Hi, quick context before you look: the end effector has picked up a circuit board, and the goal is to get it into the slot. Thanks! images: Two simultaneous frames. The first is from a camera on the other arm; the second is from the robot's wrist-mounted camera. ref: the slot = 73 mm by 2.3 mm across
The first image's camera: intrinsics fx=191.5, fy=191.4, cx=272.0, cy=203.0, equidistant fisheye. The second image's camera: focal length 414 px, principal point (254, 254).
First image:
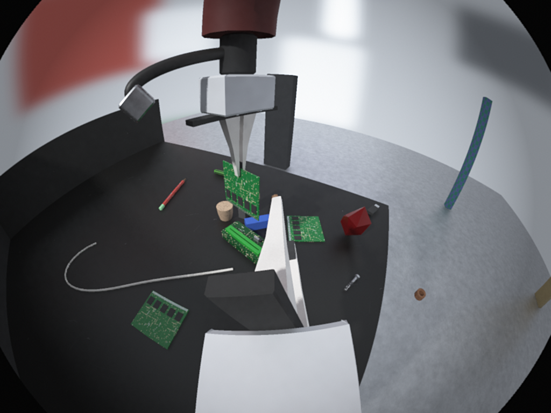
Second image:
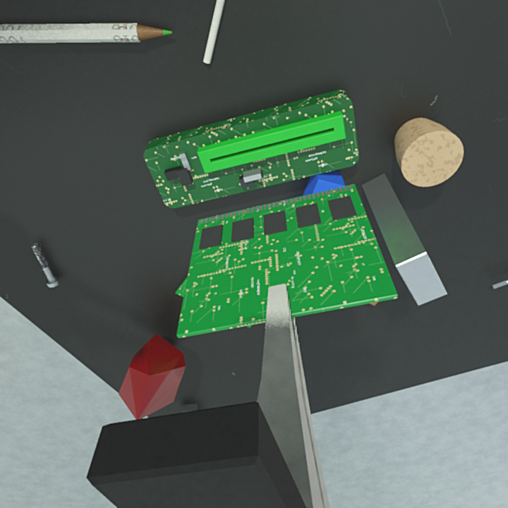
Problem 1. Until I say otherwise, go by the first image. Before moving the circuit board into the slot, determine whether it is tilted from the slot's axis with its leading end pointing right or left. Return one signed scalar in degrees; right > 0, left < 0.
0
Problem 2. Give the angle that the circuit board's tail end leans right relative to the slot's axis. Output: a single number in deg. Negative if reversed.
0
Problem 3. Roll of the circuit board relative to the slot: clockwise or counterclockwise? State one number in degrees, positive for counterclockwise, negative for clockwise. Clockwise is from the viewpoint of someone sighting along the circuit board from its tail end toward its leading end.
0
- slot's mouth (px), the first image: (243, 238)
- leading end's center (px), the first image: (241, 209)
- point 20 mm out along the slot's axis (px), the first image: (242, 230)
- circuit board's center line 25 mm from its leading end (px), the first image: (240, 196)
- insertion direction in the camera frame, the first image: [-0.05, 0.80, 0.60]
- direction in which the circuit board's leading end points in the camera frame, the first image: [-0.05, 0.80, 0.59]
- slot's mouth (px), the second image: (270, 145)
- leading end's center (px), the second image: (274, 203)
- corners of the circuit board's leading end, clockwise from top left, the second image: (201, 219), (351, 184), (351, 187), (202, 221)
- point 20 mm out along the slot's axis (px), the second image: (271, 161)
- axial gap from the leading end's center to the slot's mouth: 63.7 mm
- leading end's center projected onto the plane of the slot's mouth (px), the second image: (270, 146)
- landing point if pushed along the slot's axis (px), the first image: (243, 238)
